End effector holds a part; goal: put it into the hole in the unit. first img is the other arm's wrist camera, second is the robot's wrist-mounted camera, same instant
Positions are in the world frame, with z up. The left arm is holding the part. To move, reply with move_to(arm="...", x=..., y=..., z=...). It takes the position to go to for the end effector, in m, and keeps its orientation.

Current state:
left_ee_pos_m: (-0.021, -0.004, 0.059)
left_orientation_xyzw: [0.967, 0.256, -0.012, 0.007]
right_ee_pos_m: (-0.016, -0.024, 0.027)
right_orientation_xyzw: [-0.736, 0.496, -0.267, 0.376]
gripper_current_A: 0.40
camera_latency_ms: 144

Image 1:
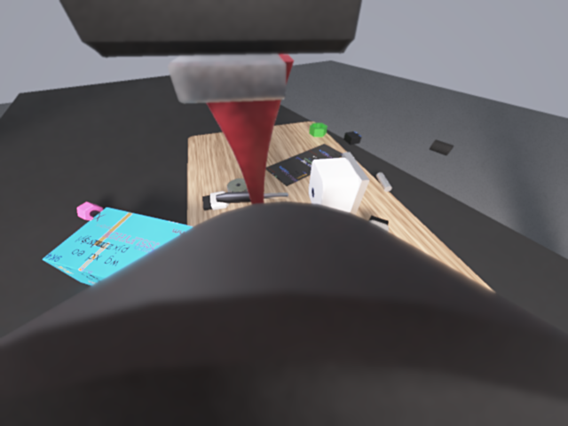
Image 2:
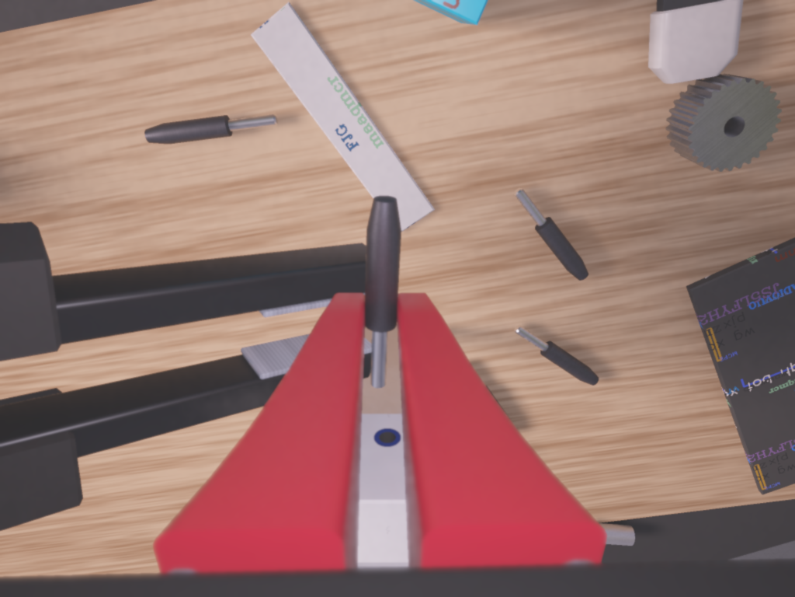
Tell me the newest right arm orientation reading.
[-0.736, 0.496, -0.267, 0.376]
